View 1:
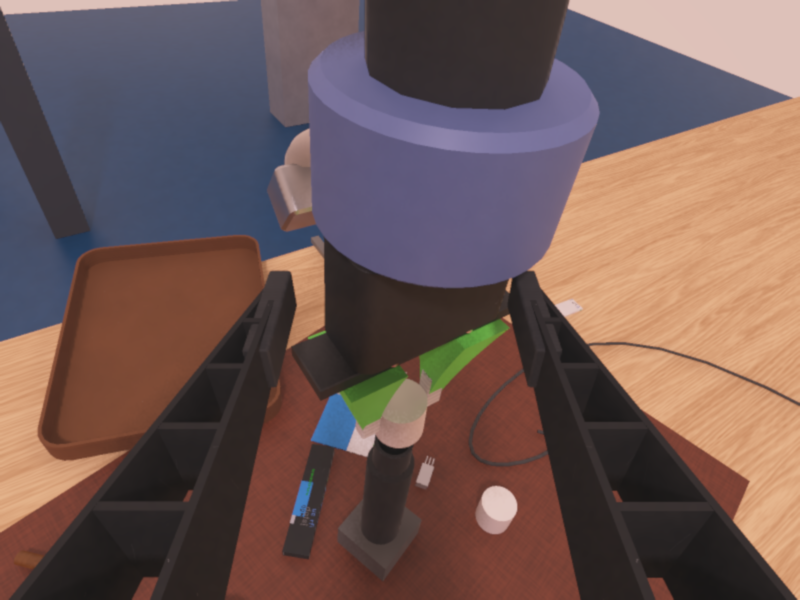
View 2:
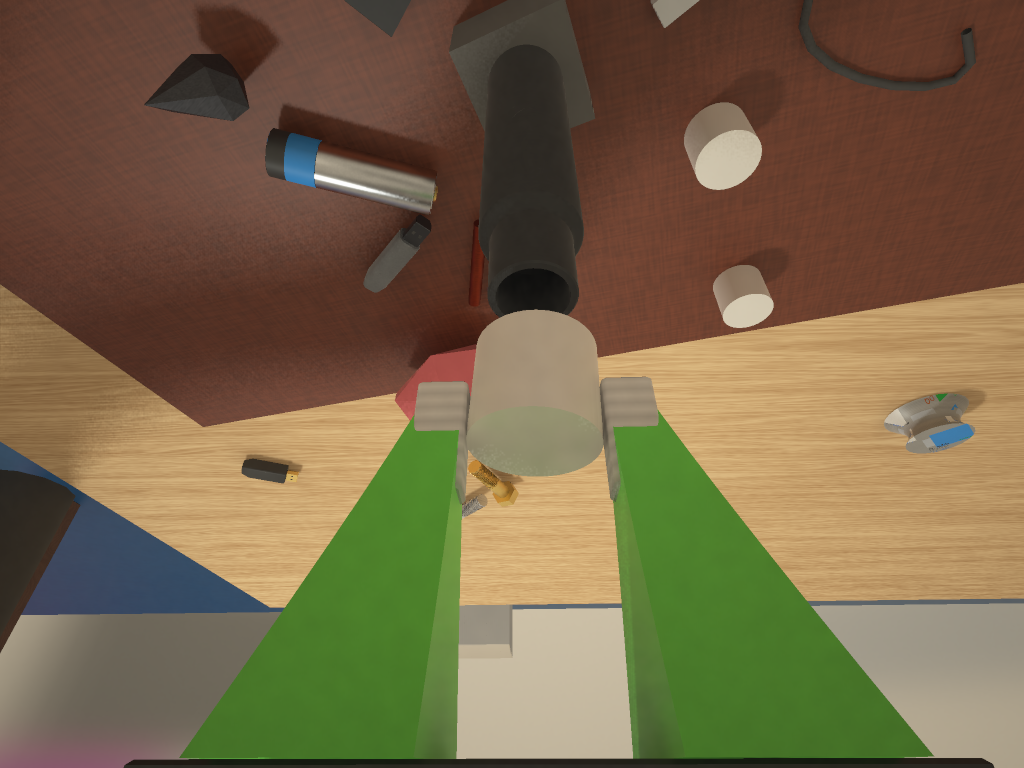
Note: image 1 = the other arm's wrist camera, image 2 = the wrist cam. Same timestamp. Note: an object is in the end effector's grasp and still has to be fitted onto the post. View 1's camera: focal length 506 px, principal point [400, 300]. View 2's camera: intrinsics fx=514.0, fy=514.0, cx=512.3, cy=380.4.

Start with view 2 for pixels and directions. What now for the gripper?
Swing the object's rear end 3° to the right, pivoting on its leading end. Shift the object 0.9 mm toward the viewer. Then slide it straight on.

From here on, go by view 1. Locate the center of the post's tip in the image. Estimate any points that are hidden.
[394, 440]

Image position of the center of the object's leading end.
[398, 425]

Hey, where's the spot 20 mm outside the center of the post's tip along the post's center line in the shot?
[398, 417]

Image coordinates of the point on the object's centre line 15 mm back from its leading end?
[400, 408]

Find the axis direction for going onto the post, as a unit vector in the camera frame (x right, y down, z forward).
[-0.09, 0.72, 0.69]

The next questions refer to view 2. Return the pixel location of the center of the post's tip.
[533, 297]

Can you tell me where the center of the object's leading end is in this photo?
[536, 351]

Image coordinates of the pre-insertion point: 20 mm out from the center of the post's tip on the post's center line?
[535, 369]

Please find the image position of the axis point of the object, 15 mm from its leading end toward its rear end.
[534, 413]

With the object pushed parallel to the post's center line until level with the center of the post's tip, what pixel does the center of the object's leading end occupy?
[534, 300]

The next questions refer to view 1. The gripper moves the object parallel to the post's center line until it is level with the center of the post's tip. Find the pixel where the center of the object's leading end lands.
[395, 441]
